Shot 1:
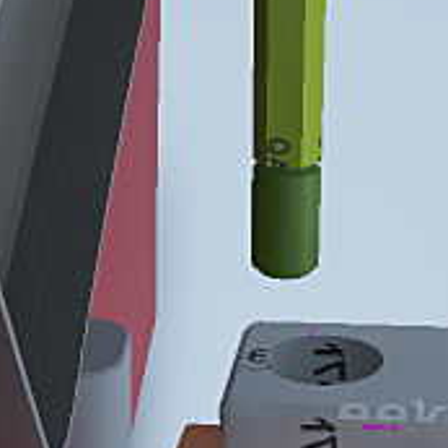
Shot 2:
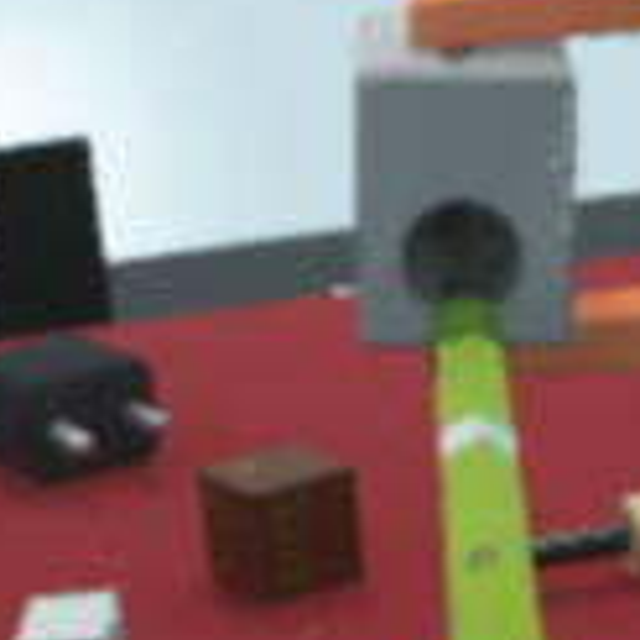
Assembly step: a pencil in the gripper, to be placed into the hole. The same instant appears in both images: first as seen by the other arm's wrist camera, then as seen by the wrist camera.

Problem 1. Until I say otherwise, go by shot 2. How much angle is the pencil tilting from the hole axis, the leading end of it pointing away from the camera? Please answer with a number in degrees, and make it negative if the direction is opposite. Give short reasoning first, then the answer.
Leading end at (464,328)
50 mm back along its center line: (479,479)
If it were straight, that would be at (476,490)
The difference has a component of 10.4 px nearer to the camera
At about 9.6 px/mm, that's 10.4 / 9.6 = 1.1 mm
Its tail end leans asin(1.1 / 50) = 1° that way, so its leading end points further from the camera
Answer: 1

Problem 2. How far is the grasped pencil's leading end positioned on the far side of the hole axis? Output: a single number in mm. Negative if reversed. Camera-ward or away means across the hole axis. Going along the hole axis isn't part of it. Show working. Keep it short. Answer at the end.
Shot 2: leading end at (464,328), hole at (461,259)
Shot 1: leading end at (285,270), hole at (324,359)
Let g be the gap along the axis, d the offset away from shot 2's camera, and s the offset to the right in shot 2
s ≈ -0.2 mm
In shot 2 it looks 8.0 mm out along the axis: 0.29 g + 0.96 d = 8.0
In shot 1 it looks 10.7 mm out along the axis: 0.91 g - 0.41 s = 10.7
Solving: g = 11.7 mm, d = 4.8 mm
Answer: 4.8
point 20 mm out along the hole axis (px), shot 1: (324,206)
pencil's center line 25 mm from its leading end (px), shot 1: (288,67)
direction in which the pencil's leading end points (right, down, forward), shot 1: [-0.03, 0.93, 0.38]
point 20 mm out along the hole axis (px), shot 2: (465,310)
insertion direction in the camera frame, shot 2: [-0.02, -0.43, 0.90]
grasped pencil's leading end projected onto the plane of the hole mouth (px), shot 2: (462,298)
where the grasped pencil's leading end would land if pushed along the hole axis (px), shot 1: (285,358)
